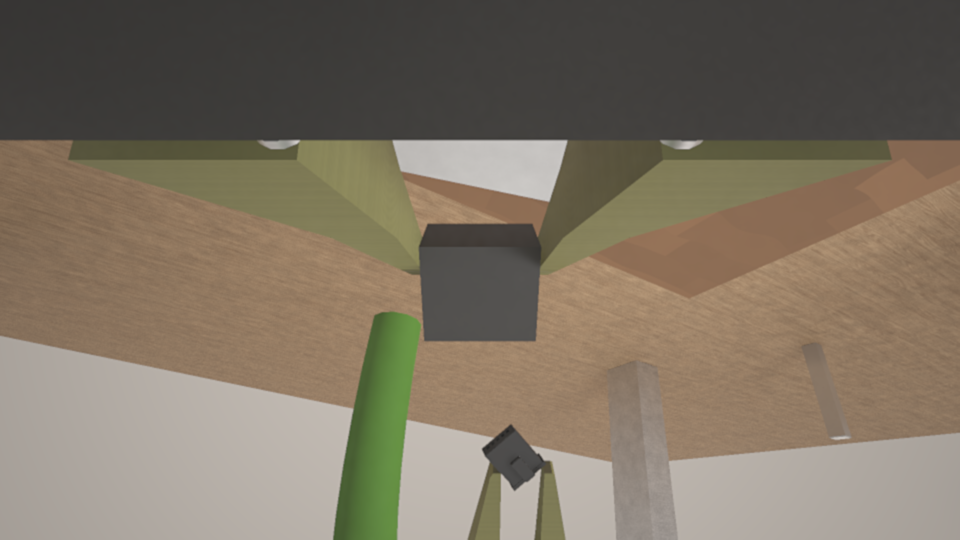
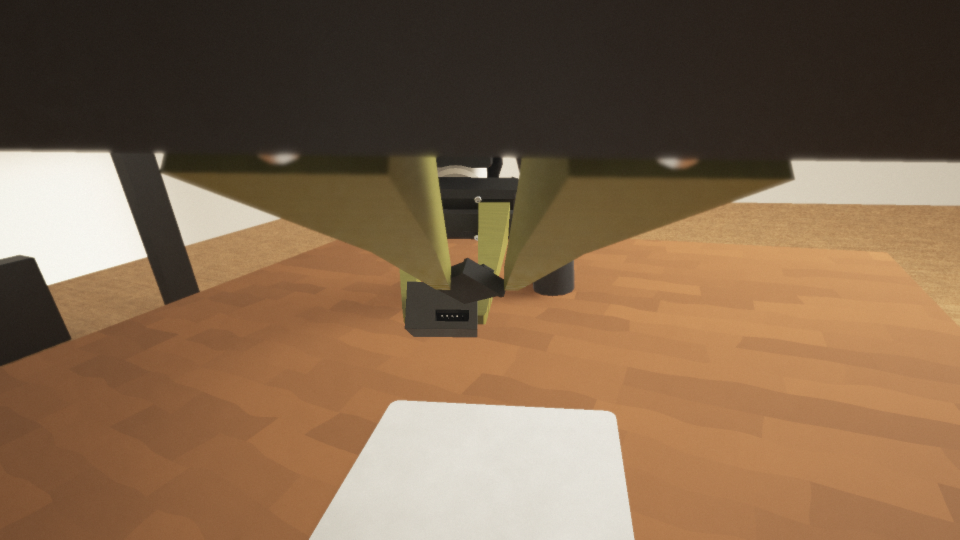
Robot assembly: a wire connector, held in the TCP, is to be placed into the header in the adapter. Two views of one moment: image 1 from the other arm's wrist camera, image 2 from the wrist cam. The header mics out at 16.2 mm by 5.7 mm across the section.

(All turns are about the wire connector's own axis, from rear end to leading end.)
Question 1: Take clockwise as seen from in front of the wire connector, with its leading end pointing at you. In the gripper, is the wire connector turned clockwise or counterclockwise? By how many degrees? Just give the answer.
Counterclockwise, 20 deg

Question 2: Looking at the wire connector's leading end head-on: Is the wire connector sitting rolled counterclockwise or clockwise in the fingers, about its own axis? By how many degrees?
Counterclockwise, 20 deg

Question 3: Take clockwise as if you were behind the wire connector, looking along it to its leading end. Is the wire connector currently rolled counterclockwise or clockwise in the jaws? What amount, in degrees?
Clockwise, 20 deg
